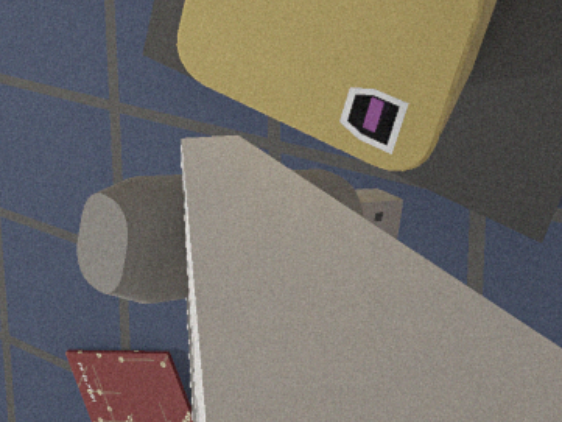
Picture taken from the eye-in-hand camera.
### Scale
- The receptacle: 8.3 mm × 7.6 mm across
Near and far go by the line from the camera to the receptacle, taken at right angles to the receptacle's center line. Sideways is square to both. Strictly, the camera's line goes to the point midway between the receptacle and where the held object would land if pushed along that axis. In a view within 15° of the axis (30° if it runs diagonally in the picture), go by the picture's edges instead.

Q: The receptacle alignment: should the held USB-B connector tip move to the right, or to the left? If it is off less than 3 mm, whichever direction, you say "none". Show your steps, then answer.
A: Leading end at (378, 216), receptacle at (372, 116)
Gap along the axis ≈ 25.1 mm
Pushed straight in, it lands at (416, 144)
Its miss has a component of 52.4 px to the right
Scale that way ≈ 6.28 px/mm
Offset = 52.4 / 6.28 = 8.3 mm
=> left

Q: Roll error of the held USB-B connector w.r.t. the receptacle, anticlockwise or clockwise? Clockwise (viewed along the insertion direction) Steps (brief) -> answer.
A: Across its leading end, its midline runs from (374, 242) to (383, 190)
Matched to the receptacle, that would run from (369, 239) to (388, 193)
So it's rolled about 14° anticlockwise
=> anticlockwise

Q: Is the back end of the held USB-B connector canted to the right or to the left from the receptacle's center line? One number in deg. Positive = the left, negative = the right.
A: 28

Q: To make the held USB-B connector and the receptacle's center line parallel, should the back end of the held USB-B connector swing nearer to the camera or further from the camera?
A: further

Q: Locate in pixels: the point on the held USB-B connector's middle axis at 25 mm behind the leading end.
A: (267, 226)

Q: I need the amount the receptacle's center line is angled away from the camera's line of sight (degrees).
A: 29

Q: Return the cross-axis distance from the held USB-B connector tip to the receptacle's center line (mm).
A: 8.3
